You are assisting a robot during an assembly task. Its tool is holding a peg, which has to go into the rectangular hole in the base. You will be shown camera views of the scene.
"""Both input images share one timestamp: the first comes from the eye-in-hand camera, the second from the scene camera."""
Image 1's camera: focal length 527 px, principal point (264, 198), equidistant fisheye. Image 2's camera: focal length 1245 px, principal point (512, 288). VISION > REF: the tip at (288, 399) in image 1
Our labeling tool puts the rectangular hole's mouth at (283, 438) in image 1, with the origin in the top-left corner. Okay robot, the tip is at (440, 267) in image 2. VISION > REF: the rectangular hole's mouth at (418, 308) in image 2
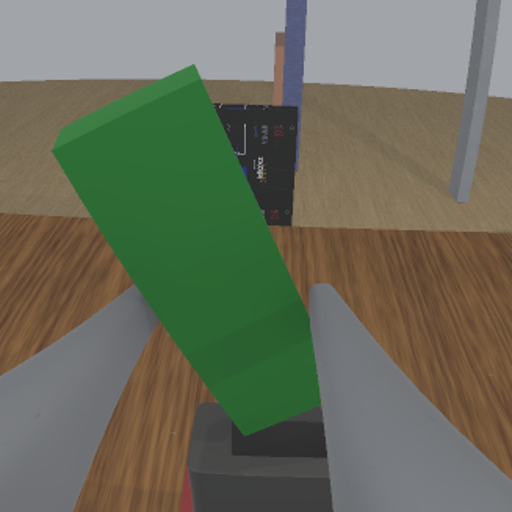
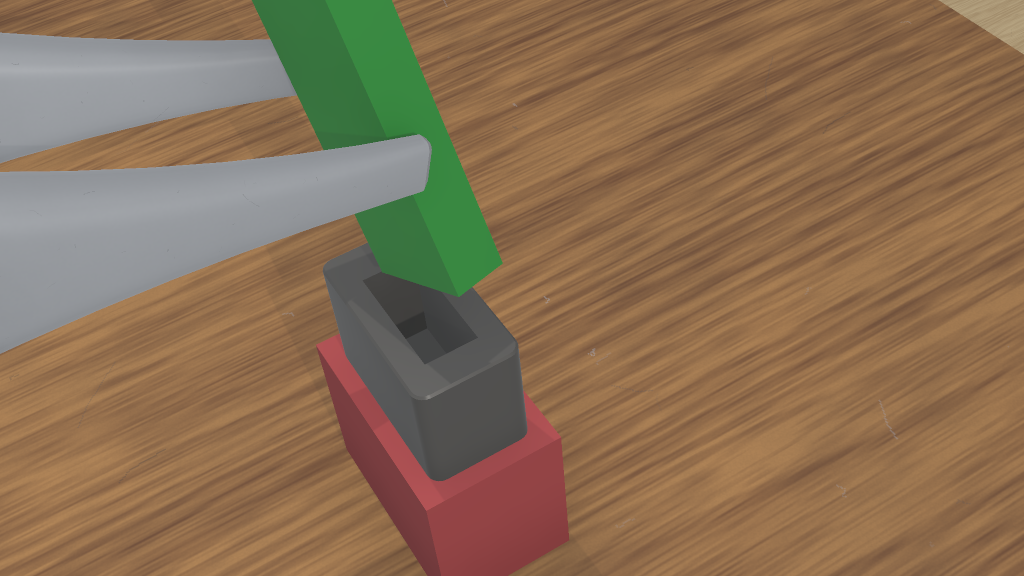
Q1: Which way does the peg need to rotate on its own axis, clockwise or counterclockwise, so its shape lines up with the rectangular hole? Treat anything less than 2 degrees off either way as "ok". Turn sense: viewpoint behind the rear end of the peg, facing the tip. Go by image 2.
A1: clockwise
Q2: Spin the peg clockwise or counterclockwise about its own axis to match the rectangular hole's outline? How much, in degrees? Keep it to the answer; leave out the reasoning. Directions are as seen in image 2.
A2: clockwise, 13 degrees
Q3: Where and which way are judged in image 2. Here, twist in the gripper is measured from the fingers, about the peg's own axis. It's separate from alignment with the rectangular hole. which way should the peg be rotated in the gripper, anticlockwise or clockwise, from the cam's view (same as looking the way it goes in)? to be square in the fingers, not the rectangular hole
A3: clockwise
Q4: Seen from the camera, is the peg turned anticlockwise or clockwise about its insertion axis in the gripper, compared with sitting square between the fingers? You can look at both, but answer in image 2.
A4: Anticlockwise
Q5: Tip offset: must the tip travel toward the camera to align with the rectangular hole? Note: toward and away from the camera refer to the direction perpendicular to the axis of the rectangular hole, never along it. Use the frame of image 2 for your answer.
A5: yes
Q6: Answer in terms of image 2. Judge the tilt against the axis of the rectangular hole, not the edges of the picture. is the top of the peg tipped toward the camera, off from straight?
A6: no
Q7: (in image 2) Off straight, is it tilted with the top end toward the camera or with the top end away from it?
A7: Top away
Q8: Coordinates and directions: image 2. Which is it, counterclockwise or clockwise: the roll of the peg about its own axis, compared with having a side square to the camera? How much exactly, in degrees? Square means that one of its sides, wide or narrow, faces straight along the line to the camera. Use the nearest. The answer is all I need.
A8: counterclockwise, 27 degrees
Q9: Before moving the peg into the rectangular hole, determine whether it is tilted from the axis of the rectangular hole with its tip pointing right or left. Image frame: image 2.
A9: right
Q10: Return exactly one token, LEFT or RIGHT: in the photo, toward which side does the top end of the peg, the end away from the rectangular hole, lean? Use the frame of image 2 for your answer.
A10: LEFT
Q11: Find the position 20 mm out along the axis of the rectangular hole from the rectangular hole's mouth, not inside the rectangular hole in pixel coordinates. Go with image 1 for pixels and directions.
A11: (286, 402)
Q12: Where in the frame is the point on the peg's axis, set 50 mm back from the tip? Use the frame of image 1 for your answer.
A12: (232, 303)
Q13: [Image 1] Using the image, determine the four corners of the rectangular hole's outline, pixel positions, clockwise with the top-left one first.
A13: (231, 419), (334, 421), (337, 457), (228, 454)
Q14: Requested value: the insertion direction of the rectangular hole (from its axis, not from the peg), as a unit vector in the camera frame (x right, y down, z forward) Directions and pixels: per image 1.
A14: [-0.03, 0.90, 0.44]
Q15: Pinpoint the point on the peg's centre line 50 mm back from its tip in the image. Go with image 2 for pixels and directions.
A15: (368, 107)
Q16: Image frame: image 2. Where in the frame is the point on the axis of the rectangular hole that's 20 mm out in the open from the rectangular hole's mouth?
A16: (409, 258)
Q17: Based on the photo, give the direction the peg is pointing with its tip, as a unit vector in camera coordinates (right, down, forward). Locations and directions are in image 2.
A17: [0.34, 0.81, 0.47]
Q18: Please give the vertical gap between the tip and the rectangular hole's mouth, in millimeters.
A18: 13 mm
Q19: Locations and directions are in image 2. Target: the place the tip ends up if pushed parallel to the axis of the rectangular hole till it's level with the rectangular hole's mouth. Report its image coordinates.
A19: (445, 298)
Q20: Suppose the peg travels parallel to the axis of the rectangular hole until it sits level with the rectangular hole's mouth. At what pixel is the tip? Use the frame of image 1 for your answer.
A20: (286, 421)
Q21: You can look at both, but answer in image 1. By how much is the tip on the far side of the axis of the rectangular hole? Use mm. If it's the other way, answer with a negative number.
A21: 8
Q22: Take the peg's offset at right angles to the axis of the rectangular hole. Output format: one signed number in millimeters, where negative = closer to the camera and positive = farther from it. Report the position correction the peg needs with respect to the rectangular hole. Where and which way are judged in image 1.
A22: -8
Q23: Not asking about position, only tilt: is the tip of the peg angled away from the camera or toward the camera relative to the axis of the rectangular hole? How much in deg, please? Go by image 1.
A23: away, 7 degrees
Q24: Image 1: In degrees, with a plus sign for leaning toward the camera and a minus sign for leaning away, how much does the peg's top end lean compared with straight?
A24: +7°
